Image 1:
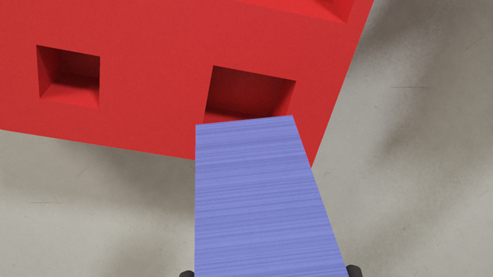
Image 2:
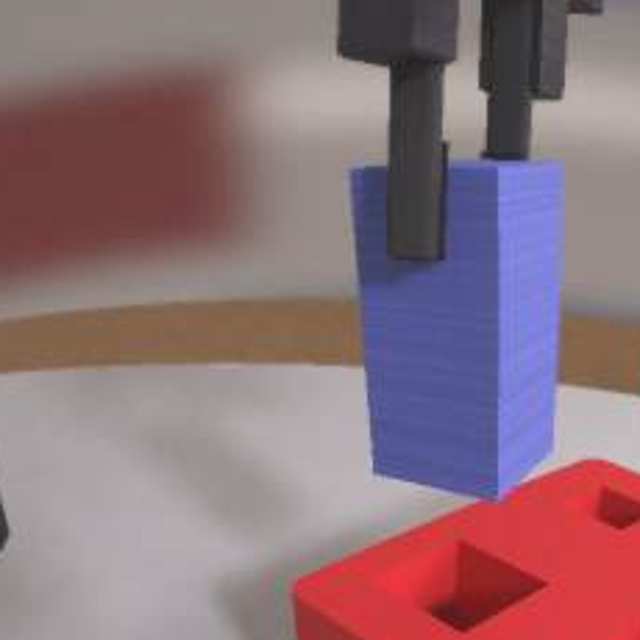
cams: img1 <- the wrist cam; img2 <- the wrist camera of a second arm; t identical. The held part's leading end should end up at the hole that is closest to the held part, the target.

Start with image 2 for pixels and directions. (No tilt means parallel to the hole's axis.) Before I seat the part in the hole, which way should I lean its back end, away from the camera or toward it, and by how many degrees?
Away from the camera, by 3 degrees.

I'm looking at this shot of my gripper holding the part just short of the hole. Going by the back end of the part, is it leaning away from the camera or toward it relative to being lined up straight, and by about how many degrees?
Toward the camera, 3°

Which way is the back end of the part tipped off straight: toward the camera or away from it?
The back end is tipped toward the camera.

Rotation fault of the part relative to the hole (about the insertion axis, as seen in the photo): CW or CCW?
CCW

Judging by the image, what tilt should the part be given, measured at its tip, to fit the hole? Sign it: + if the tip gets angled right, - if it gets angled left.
-3°

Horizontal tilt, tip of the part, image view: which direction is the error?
Right
